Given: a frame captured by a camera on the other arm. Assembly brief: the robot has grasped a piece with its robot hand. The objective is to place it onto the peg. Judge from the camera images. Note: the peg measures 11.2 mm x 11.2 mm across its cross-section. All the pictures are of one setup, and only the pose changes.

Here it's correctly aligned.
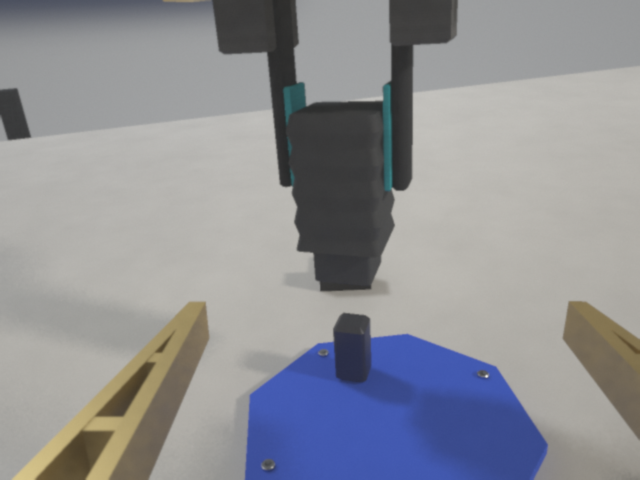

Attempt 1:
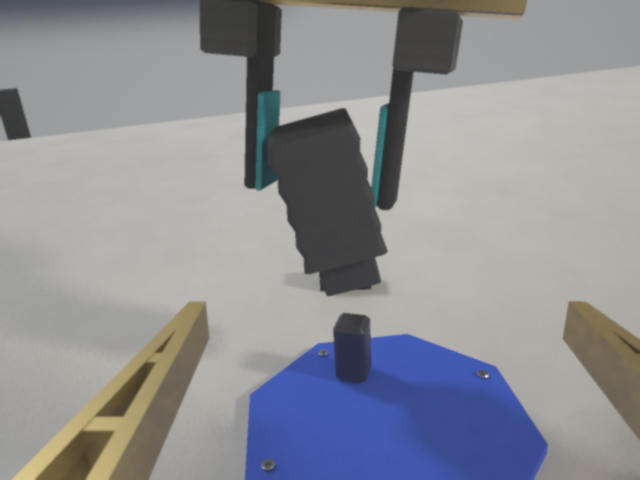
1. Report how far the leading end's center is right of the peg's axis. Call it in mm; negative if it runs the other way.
+0.6
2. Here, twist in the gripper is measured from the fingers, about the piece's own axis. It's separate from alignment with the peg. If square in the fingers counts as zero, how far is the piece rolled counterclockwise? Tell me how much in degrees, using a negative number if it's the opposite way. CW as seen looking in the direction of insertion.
+21
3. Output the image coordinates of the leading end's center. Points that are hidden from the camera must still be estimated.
(351, 276)
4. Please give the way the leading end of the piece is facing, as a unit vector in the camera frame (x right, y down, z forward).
[0.26, 0.88, 0.41]

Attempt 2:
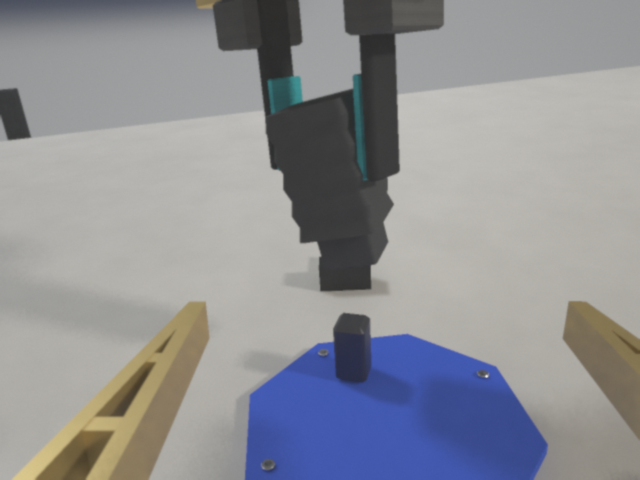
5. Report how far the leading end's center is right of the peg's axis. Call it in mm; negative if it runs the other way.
+3.0
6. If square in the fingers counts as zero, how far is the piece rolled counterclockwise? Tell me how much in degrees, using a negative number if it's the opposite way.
+22
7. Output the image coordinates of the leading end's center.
(357, 255)
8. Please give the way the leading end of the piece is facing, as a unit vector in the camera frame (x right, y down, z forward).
[0.27, 0.91, 0.30]

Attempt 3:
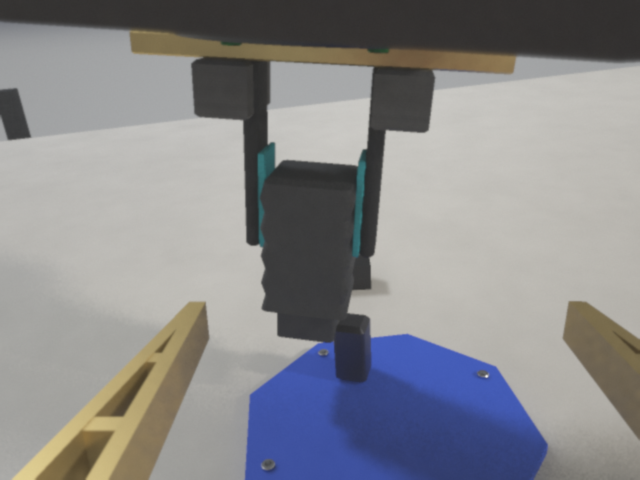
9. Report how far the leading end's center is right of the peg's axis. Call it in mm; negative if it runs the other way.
-14.4
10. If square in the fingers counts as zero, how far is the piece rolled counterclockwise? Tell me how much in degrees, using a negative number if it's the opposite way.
0
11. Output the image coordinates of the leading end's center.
(309, 324)
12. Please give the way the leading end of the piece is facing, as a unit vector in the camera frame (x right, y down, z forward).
[-0.04, 0.92, 0.40]

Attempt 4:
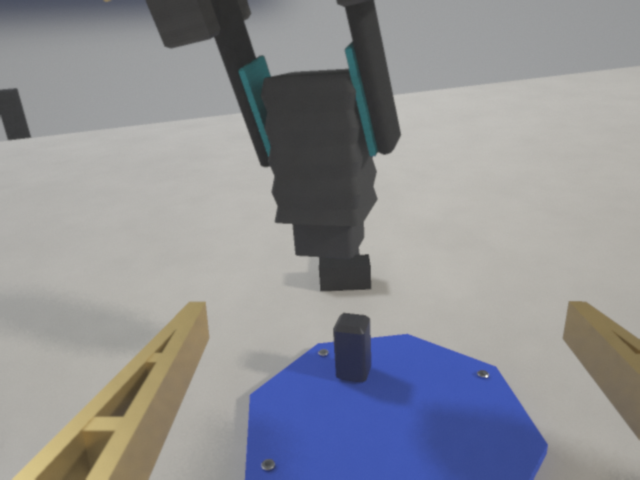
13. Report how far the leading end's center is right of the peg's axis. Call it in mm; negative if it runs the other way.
-5.5
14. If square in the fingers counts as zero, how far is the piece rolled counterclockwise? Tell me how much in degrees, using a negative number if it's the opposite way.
+6
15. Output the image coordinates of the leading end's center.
(330, 246)
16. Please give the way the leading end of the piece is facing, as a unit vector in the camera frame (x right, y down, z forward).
[0.07, 0.94, 0.35]

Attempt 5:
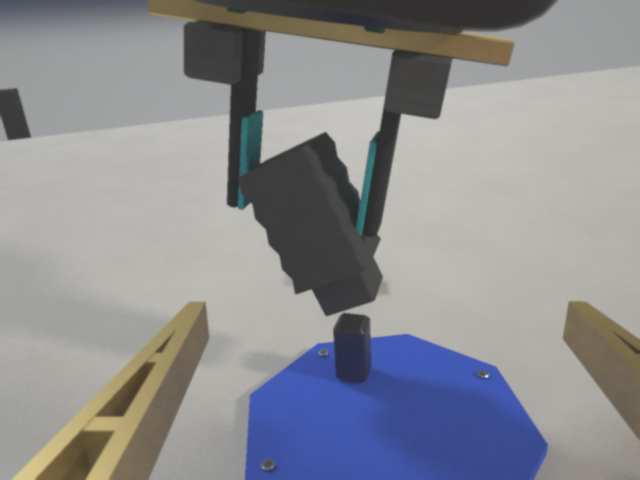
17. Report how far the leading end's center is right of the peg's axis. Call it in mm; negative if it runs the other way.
+1.6
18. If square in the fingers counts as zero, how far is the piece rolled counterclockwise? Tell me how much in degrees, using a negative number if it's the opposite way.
-1
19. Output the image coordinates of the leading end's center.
(355, 296)
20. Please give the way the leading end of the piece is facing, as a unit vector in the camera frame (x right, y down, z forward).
[0.44, 0.87, 0.21]
